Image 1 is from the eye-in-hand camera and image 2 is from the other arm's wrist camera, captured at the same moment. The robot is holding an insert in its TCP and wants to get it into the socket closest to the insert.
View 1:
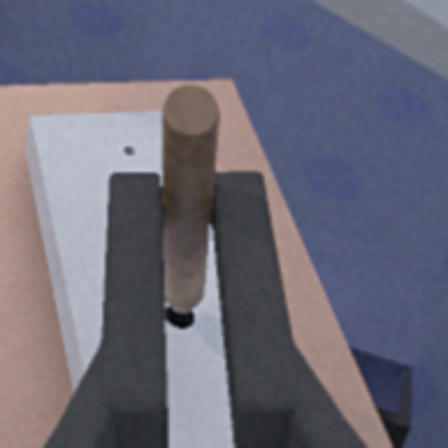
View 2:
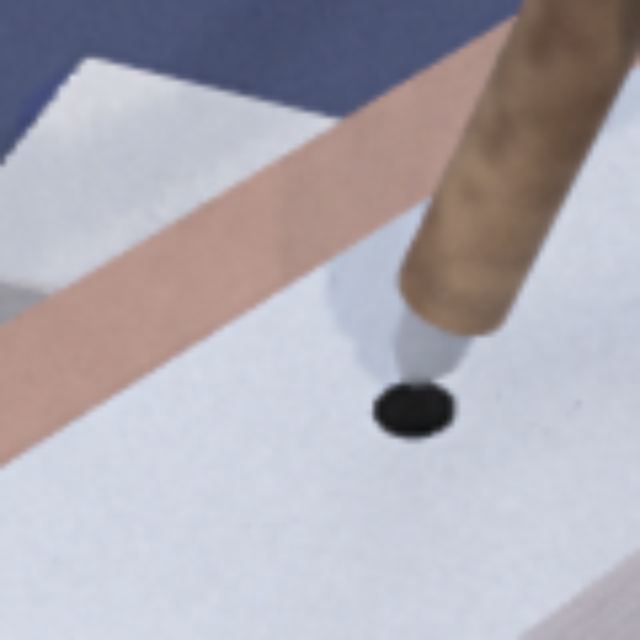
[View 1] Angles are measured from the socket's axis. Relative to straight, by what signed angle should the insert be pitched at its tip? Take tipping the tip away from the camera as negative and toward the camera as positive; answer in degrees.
+21°
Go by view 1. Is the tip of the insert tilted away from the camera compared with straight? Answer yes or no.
yes
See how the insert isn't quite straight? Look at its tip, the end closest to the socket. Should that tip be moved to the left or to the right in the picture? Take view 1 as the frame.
Left
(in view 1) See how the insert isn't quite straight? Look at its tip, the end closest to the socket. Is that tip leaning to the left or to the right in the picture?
Right
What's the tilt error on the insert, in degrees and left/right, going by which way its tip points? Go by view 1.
5° right
